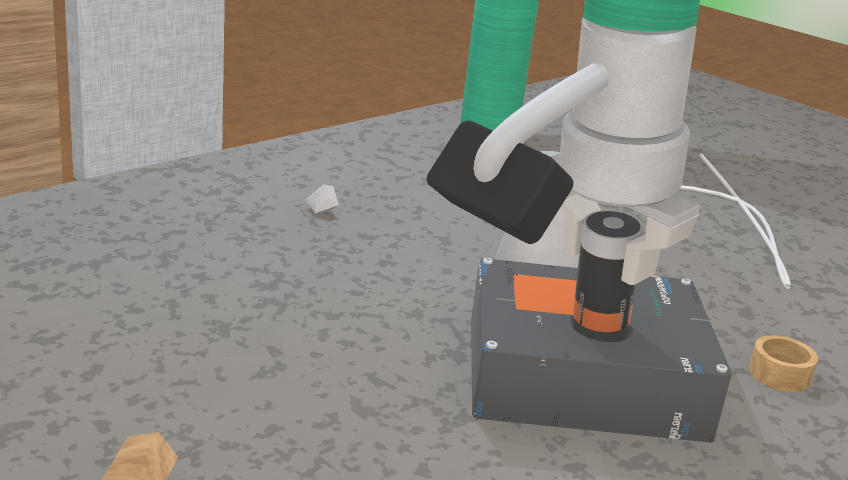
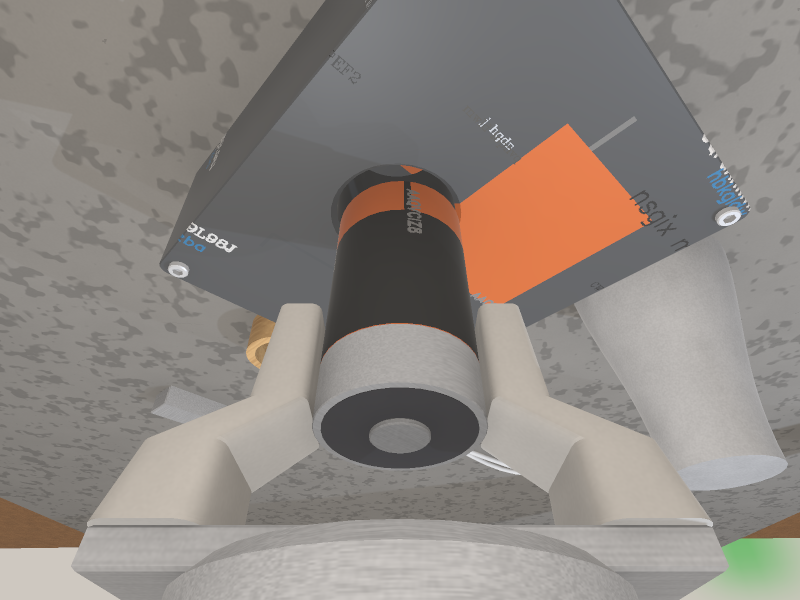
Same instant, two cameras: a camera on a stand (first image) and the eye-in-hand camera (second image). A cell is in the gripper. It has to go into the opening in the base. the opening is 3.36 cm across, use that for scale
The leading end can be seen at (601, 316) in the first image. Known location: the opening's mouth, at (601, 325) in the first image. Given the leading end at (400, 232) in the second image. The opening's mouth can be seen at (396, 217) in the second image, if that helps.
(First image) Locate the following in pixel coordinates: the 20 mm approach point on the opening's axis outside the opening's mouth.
(607, 295)

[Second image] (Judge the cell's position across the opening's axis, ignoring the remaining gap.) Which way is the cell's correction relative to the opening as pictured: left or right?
Left

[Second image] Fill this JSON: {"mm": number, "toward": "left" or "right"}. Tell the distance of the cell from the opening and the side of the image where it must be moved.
{"mm": 1, "toward": "left"}

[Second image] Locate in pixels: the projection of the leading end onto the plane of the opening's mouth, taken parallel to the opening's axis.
(399, 218)

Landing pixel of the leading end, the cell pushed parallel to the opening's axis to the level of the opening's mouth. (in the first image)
(600, 324)

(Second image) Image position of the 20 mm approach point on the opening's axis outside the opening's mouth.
(395, 271)

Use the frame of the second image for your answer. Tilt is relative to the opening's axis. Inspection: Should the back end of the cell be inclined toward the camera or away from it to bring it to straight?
The back end should be inclined 6° away from the camera.

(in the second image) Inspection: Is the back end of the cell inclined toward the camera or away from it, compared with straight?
The back end is inclined 6° toward the camera.

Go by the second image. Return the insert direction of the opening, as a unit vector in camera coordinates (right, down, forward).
[0.00, -0.79, 0.62]

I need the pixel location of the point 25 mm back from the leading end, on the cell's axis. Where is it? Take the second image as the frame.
(400, 296)
